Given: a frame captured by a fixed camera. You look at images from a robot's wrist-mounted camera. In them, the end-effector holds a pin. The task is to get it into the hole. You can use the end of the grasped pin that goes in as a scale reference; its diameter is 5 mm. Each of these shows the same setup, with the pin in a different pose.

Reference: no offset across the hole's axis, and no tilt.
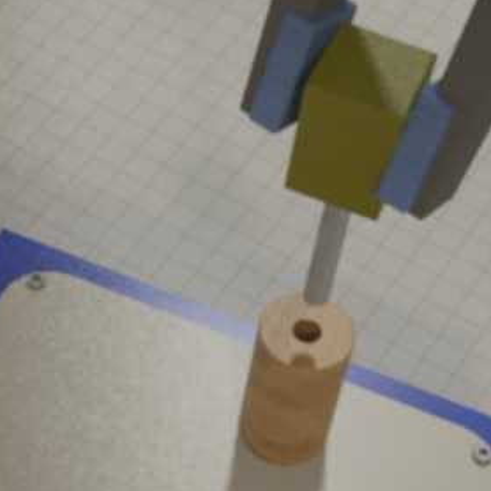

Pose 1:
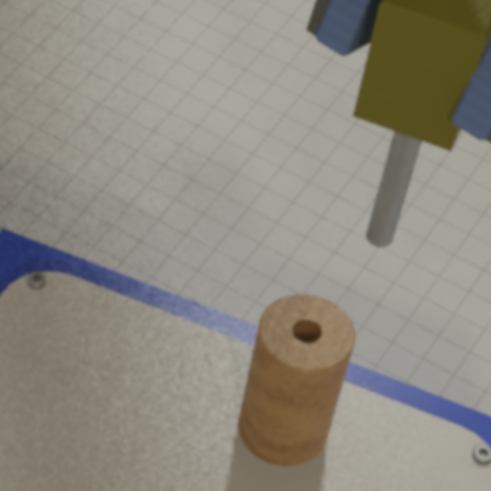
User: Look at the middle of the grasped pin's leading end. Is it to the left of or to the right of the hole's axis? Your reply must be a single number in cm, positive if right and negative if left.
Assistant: +0.84
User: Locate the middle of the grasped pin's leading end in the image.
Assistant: (379, 238)
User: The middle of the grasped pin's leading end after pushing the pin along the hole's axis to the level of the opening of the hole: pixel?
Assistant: (351, 336)

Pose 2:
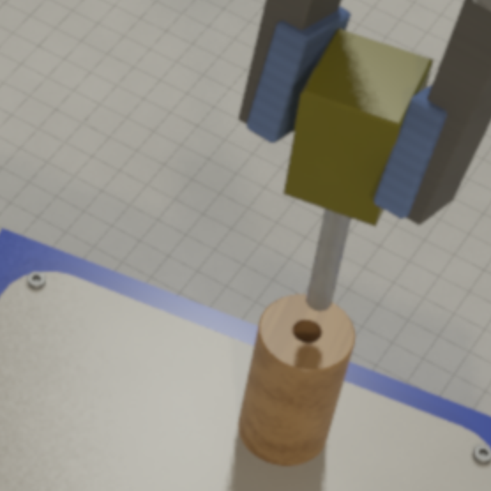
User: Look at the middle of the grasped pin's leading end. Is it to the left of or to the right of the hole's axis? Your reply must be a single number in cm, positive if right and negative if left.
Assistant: +0.08
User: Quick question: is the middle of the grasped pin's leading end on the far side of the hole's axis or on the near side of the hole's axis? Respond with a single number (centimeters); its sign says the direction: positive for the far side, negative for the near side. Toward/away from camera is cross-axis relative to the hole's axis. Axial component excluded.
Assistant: +0.09
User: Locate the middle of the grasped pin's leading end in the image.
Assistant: (318, 302)
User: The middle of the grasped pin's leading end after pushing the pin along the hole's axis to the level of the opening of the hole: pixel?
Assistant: (311, 328)

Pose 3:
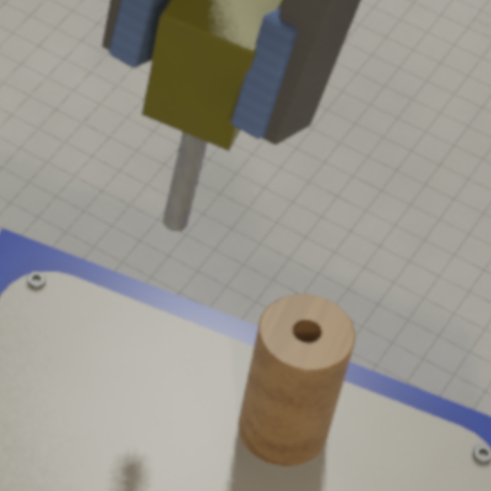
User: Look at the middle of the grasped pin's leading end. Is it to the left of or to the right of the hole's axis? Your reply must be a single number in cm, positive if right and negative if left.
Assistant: -2.90
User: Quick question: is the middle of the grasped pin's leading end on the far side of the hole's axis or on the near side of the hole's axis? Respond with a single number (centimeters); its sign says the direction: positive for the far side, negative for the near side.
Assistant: +1.34
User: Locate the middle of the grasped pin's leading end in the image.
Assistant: (175, 222)
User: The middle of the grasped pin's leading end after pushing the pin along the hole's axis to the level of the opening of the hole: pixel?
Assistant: (170, 251)

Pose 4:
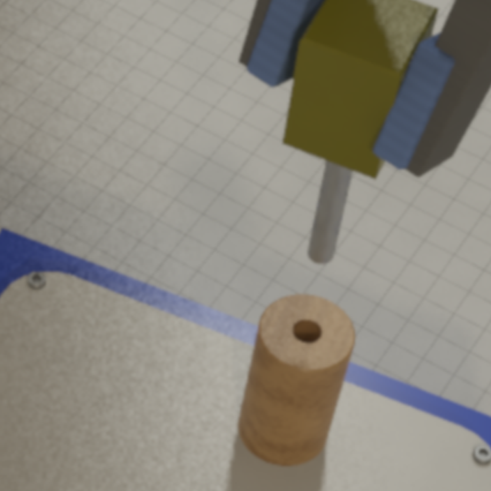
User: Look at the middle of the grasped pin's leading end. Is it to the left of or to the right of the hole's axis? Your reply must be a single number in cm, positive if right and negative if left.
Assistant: -0.10
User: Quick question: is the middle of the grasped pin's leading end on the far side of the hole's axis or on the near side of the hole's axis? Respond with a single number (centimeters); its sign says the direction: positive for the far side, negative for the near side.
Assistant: +0.34
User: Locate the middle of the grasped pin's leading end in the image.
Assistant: (320, 254)
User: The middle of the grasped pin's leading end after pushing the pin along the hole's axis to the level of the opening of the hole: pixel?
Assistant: (305, 316)

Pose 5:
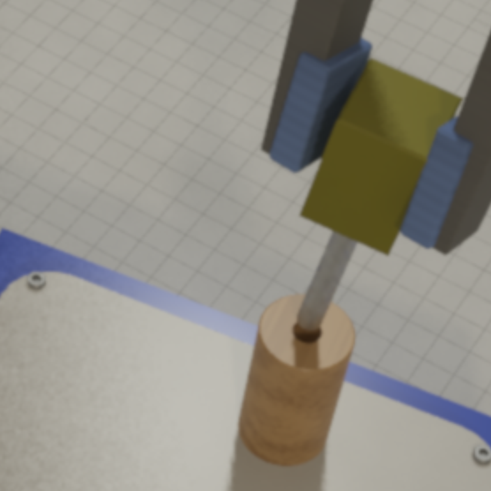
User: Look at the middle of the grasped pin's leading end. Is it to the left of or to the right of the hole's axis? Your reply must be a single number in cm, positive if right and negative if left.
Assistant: -0.02
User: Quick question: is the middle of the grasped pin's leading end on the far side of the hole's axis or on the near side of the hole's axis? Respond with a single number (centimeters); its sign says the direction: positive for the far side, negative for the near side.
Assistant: +0.01
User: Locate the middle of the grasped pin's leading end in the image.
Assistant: (308, 320)
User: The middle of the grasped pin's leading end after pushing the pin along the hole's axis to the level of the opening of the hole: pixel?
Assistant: (306, 330)

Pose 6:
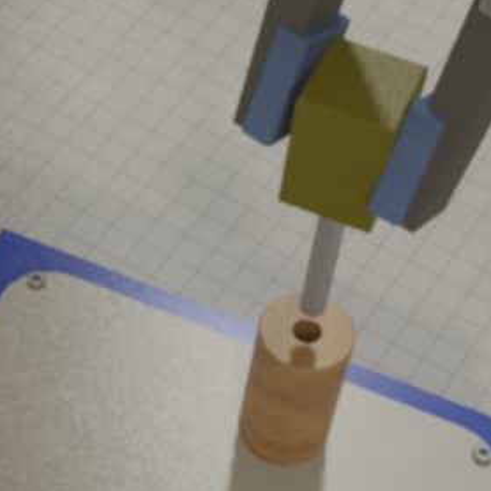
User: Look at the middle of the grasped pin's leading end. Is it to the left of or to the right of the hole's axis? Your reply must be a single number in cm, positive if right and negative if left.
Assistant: -0.02
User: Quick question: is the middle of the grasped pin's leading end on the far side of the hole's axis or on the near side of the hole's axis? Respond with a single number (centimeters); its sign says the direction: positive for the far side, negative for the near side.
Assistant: -0.03
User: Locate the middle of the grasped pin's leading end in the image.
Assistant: (312, 308)
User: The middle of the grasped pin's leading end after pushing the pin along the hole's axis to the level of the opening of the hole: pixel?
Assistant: (306, 332)

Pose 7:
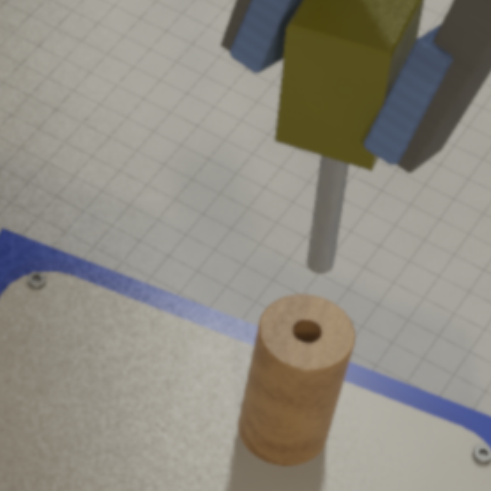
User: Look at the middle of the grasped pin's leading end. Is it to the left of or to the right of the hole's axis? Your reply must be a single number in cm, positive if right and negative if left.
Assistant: -0.07
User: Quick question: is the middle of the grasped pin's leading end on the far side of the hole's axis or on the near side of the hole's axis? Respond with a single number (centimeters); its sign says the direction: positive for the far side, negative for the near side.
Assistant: -0.32
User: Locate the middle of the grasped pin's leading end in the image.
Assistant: (319, 264)
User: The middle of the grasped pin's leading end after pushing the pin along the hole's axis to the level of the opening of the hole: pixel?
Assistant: (300, 343)
